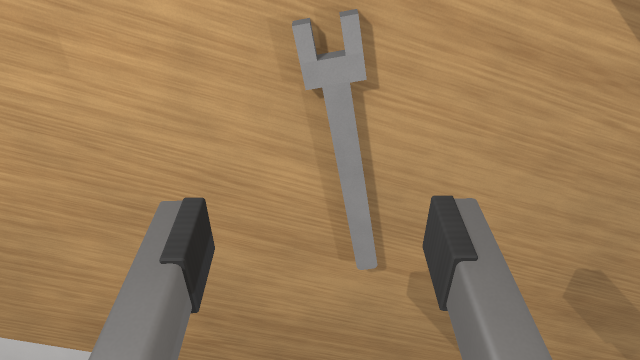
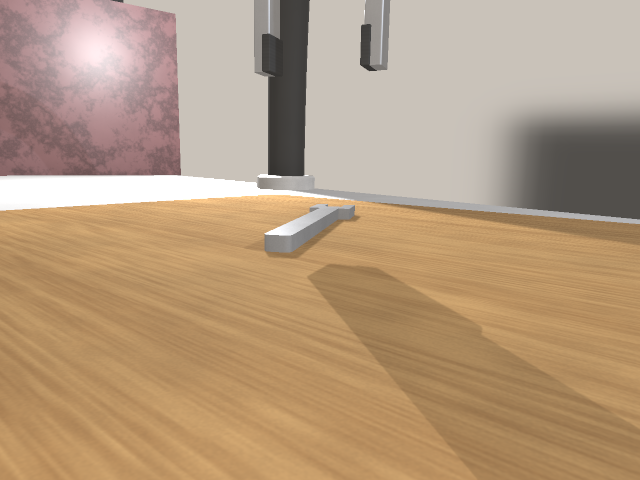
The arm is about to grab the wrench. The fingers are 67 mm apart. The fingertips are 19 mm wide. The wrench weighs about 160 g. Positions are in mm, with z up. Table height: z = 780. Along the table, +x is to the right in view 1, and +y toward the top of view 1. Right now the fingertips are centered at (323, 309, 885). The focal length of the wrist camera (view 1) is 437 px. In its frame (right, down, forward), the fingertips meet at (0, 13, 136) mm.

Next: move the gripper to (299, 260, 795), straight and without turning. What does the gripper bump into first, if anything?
Nothing
